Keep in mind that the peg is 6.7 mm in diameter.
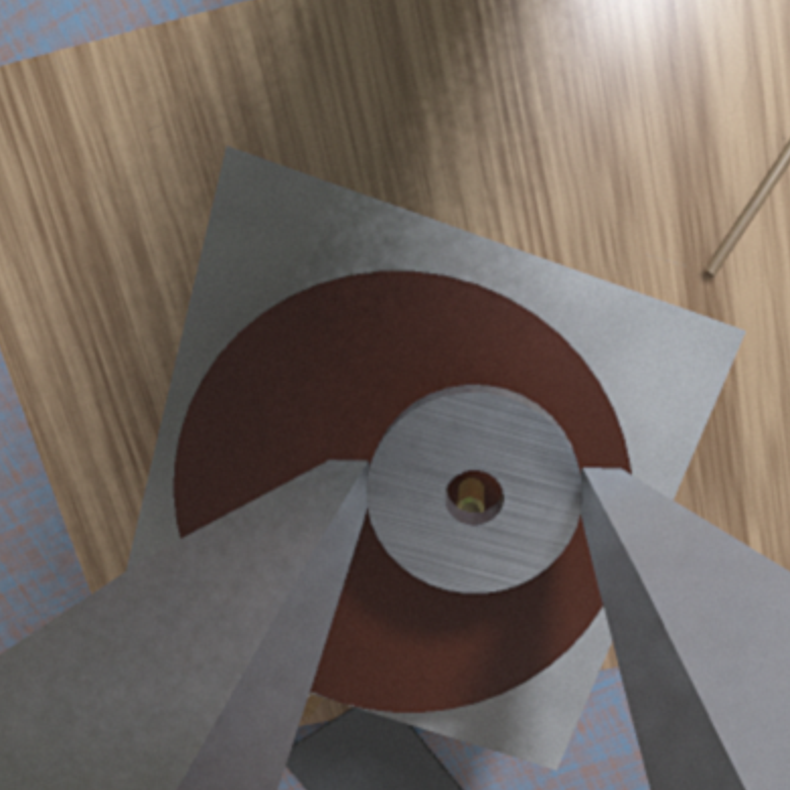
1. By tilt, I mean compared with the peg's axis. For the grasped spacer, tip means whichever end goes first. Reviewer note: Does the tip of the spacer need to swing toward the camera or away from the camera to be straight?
The tip needs to swing 6° away from the camera.
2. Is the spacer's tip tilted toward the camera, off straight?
Yes.
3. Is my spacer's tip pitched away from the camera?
No.
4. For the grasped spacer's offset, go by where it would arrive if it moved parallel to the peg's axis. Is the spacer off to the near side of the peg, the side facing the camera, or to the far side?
near
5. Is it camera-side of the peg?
Yes.
